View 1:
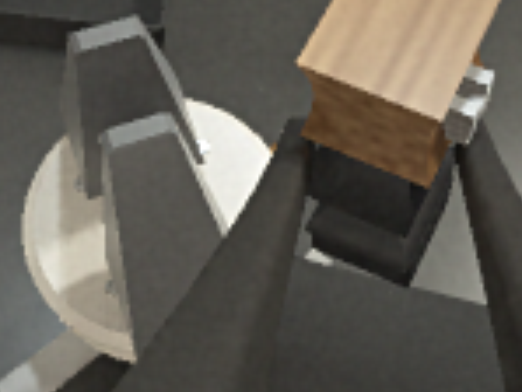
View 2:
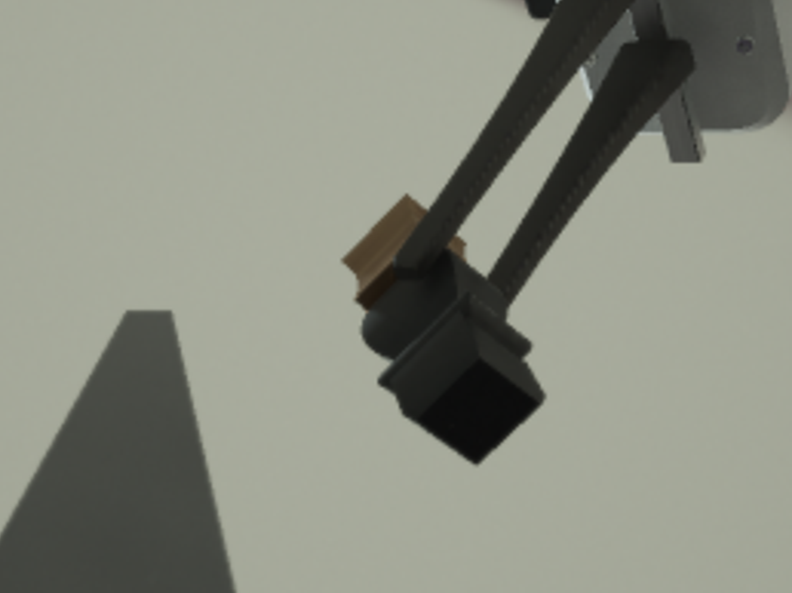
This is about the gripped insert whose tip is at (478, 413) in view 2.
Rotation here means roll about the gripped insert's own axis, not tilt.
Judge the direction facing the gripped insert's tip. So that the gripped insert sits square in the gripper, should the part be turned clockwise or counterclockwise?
clockwise
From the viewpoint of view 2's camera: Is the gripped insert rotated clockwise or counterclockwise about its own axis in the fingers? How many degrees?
counterclockwise, 24°
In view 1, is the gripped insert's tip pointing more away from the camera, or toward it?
away
